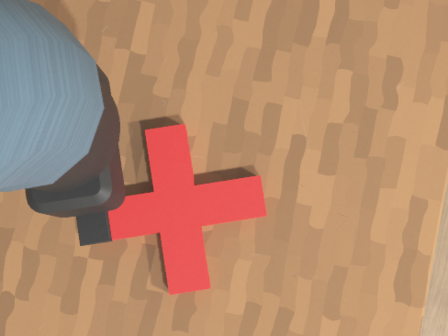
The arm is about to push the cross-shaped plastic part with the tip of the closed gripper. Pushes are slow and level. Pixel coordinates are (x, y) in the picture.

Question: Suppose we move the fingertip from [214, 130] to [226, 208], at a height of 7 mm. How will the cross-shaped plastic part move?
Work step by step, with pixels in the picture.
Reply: In the picture, it goes mostly down.
The center of mass is at [178, 209].
The push's line passes right of the center of mass.
Pushing down, right of the center of mass, turns it clockwise.
Answer: It slides, and turns clockwise by about 25° (seen from above).
